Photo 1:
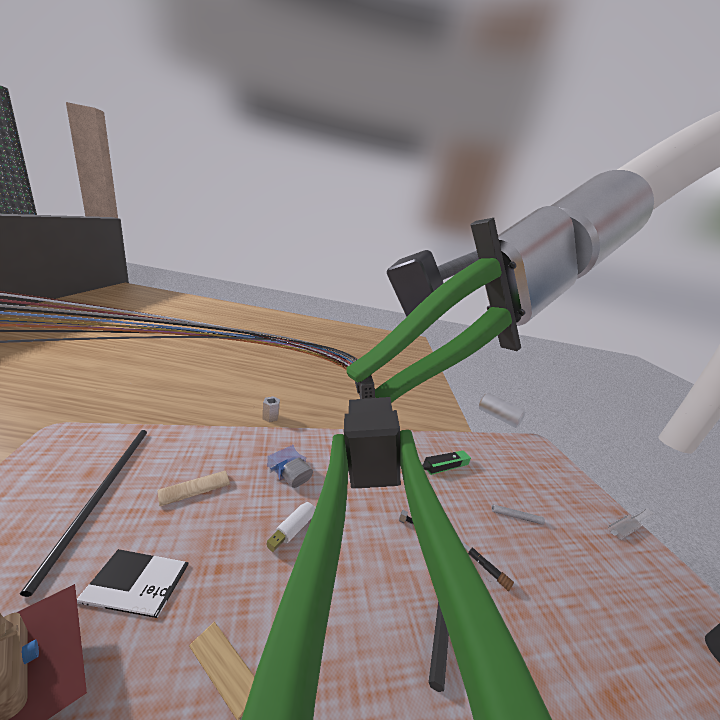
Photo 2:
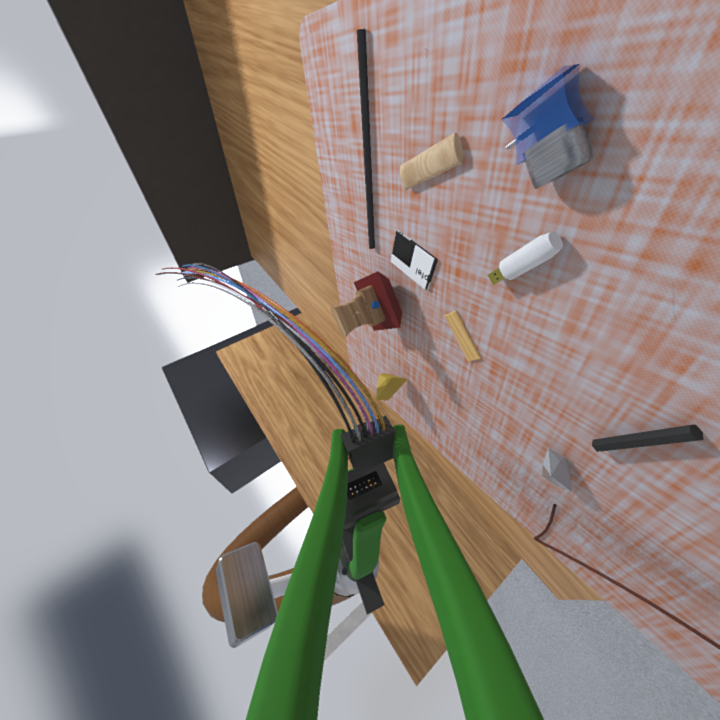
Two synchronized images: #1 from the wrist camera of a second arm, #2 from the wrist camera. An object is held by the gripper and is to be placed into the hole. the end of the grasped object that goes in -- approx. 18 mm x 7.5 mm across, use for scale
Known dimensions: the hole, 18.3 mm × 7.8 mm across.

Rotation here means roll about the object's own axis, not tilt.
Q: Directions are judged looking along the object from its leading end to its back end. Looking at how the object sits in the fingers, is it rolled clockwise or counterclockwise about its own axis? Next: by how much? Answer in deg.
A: 20° clockwise

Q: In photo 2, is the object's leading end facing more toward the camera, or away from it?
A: away
